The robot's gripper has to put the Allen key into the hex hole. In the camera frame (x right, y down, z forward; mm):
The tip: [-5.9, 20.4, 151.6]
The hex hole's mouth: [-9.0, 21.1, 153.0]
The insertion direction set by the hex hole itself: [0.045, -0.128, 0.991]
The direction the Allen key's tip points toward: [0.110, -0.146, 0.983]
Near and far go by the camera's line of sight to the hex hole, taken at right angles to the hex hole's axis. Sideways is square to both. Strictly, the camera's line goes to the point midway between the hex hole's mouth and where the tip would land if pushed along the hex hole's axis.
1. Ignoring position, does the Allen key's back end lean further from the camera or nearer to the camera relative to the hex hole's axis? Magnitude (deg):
Further, 2.3°
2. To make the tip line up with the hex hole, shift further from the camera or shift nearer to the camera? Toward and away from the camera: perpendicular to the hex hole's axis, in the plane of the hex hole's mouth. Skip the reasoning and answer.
Further
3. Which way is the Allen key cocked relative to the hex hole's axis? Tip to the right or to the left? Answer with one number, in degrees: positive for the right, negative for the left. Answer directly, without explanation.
3.2
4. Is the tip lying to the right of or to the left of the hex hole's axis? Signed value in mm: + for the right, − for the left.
2.7
